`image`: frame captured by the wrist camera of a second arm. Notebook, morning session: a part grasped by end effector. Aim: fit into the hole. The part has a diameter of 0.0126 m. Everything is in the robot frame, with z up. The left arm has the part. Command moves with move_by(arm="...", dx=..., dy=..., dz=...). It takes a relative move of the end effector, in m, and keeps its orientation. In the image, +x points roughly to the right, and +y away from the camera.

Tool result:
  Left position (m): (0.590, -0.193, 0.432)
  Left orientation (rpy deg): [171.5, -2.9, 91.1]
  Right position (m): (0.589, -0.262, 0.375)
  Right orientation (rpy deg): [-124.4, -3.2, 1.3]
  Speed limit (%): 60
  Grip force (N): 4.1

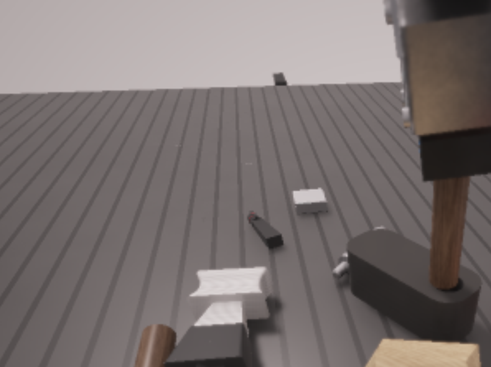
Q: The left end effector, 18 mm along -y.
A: move_by(arm="left", dx=0.000, dy=-0.018, dz=0.000)
